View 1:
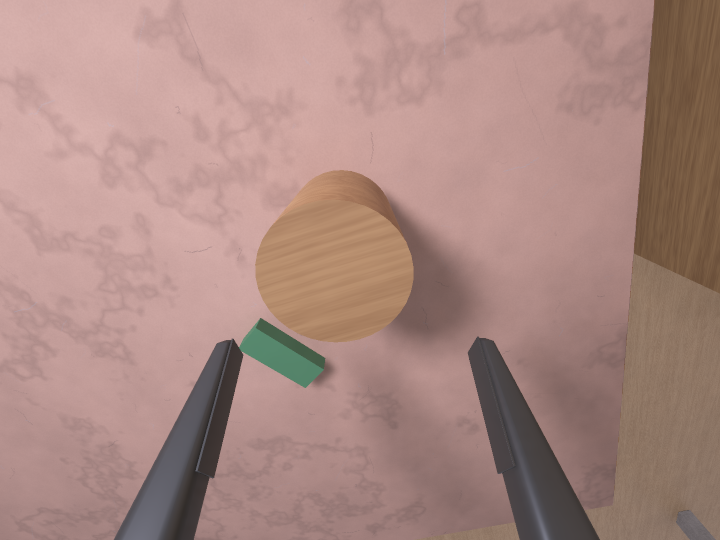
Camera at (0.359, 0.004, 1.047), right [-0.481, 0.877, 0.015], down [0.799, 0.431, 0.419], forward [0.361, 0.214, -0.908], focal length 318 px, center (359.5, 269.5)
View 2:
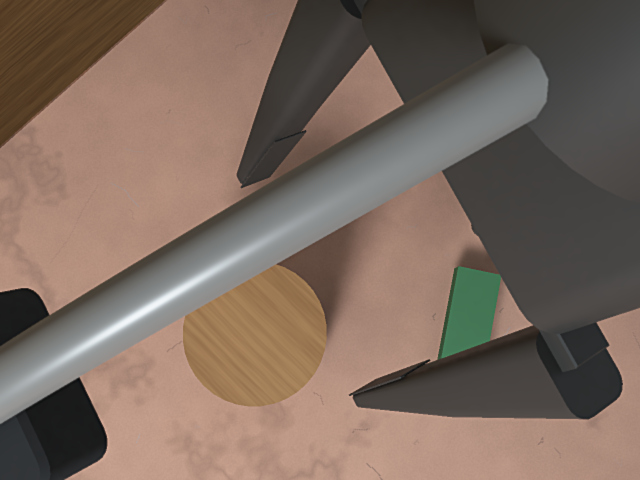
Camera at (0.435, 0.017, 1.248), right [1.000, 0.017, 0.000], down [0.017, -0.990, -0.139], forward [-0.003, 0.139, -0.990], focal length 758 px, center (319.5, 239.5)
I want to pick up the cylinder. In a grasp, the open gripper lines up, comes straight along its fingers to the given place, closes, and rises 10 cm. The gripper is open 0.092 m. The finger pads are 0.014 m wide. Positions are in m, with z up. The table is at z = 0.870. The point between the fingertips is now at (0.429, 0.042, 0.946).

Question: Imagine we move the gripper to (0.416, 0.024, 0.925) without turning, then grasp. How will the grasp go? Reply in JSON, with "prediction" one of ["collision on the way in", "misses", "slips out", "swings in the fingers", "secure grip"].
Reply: {"prediction": "secure grip"}

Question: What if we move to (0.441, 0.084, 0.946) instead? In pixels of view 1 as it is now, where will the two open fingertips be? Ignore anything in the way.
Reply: (322, 402) and (533, 399)
